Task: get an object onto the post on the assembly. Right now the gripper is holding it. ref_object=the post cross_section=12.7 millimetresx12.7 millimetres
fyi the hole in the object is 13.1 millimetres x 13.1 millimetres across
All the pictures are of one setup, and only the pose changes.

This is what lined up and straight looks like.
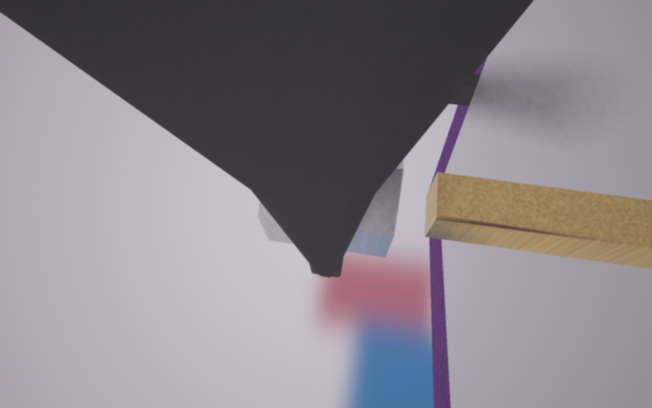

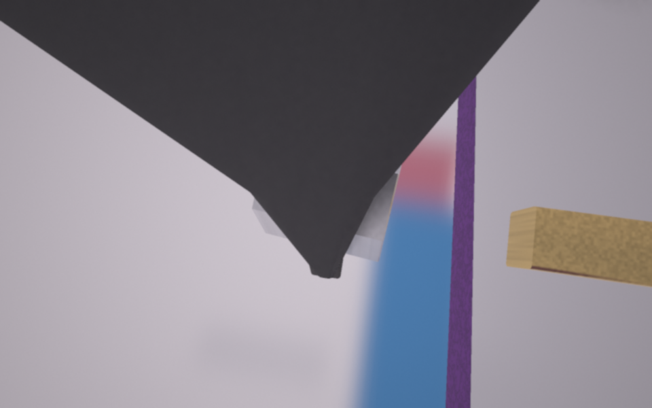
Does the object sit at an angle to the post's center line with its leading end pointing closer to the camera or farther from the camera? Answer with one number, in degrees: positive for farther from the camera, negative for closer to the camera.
-4
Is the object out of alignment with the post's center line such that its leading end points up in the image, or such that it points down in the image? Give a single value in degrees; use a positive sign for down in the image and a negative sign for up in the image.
5
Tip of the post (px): (520, 238)
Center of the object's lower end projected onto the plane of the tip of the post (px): (505, 220)

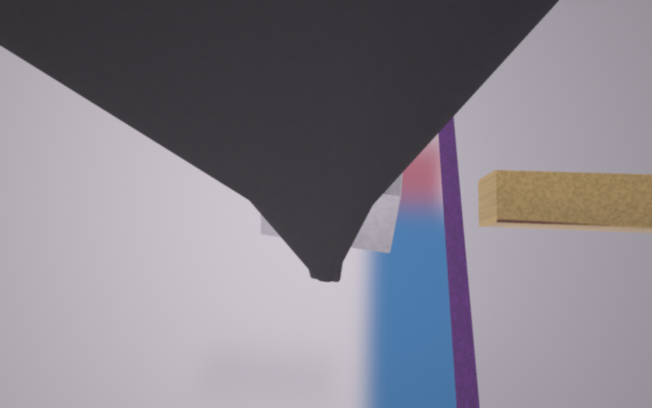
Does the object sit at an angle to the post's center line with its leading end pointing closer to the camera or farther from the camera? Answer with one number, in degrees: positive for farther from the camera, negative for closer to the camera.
0
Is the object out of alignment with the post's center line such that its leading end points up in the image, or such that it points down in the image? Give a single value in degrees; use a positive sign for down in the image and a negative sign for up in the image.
6
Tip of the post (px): (486, 199)
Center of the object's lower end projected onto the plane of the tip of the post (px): (488, 203)

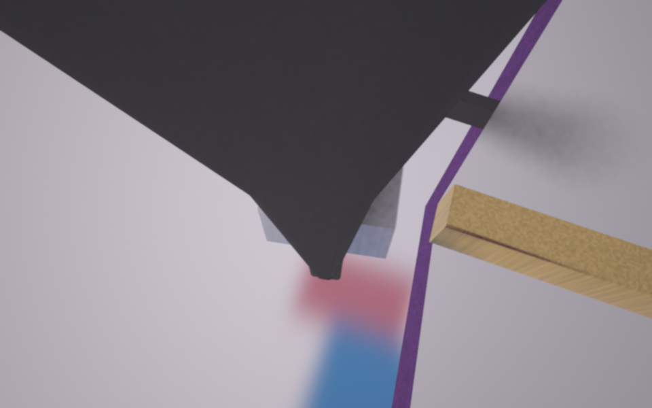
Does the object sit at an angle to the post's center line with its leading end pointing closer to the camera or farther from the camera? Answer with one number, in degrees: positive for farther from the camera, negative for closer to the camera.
0
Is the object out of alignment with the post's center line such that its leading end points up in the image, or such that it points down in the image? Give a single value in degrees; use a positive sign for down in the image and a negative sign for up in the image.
-11
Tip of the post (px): (441, 213)
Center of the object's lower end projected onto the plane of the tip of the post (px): (444, 217)

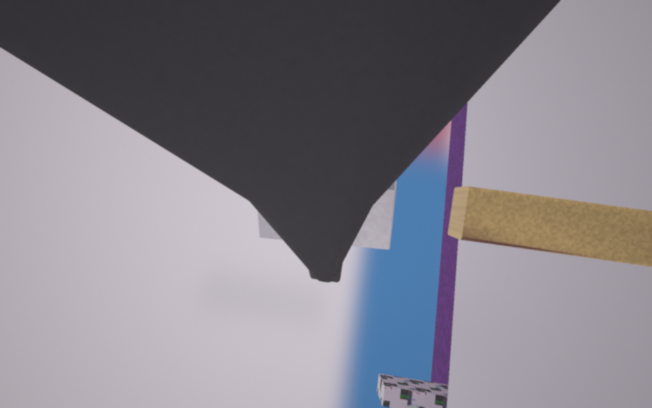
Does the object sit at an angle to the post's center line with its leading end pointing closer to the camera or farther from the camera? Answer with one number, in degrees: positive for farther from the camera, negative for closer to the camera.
-3
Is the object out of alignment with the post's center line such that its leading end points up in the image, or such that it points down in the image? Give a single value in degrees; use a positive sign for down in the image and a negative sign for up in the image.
-3
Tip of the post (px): (457, 212)
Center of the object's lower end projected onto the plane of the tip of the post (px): (458, 206)

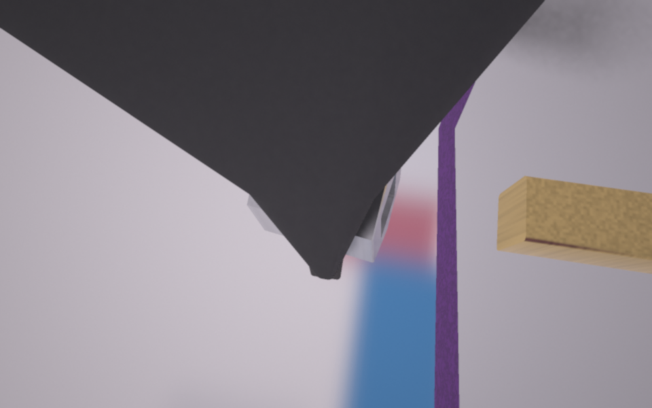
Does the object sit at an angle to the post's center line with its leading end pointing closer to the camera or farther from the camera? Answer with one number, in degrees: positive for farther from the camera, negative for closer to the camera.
-11
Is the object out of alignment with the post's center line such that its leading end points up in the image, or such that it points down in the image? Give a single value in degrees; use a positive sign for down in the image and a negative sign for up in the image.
6
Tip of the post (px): (510, 215)
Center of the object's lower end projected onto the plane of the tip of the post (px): (483, 219)

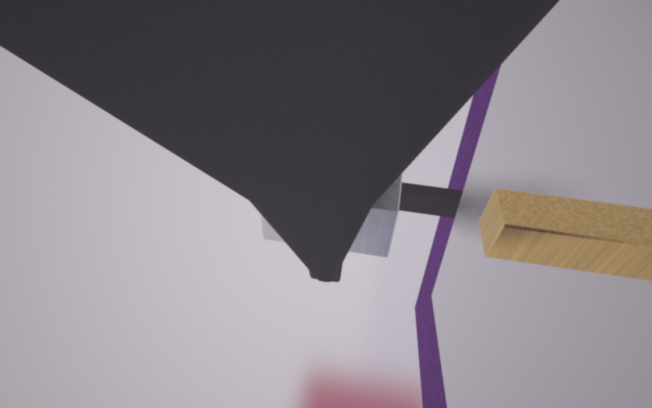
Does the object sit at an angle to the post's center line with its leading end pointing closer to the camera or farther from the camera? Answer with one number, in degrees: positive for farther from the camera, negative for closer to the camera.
0
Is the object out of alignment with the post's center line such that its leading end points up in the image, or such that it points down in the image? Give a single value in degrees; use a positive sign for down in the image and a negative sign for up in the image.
0
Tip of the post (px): (490, 222)
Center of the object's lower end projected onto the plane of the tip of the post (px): (491, 213)

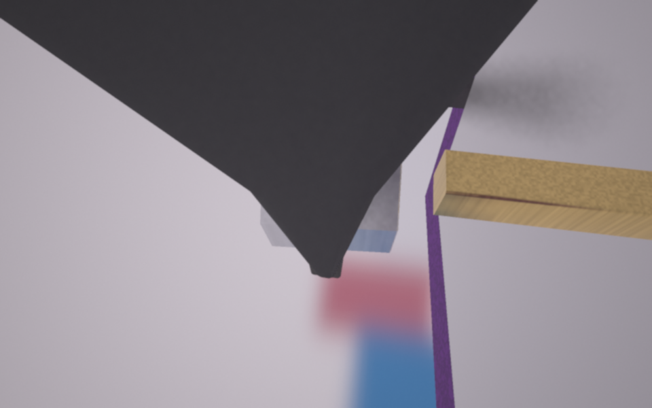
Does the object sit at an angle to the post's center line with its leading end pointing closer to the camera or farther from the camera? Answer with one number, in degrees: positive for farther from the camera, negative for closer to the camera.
1
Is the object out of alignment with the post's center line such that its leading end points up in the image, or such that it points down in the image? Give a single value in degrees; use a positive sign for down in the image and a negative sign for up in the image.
-4
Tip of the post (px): (439, 183)
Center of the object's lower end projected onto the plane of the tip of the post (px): (438, 200)
